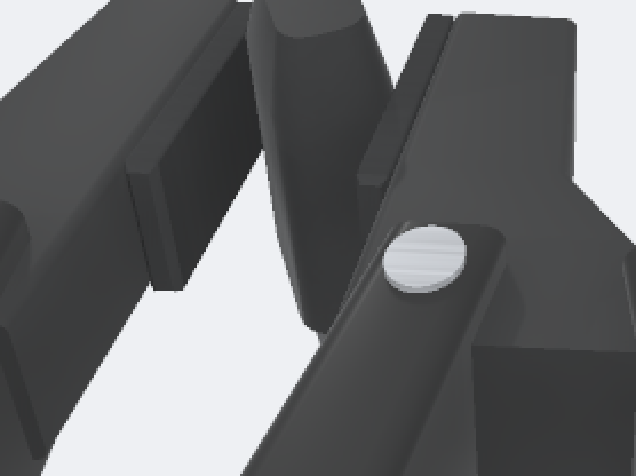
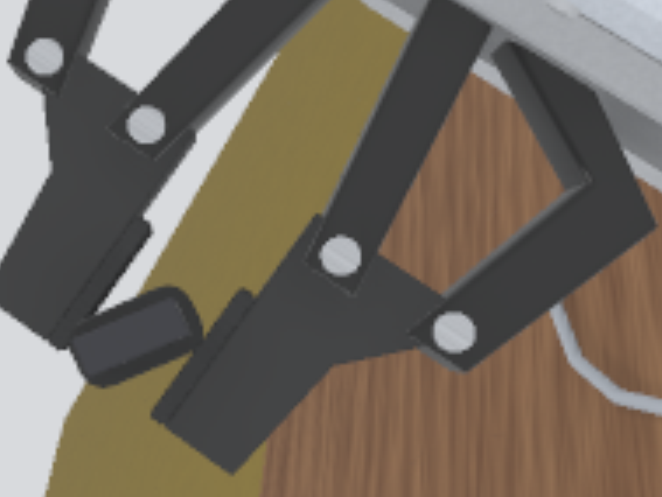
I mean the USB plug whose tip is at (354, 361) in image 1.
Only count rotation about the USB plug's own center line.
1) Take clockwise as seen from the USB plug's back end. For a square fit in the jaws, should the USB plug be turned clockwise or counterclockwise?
Clockwise
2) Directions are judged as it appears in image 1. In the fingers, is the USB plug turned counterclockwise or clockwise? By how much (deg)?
Counterclockwise, 31 deg
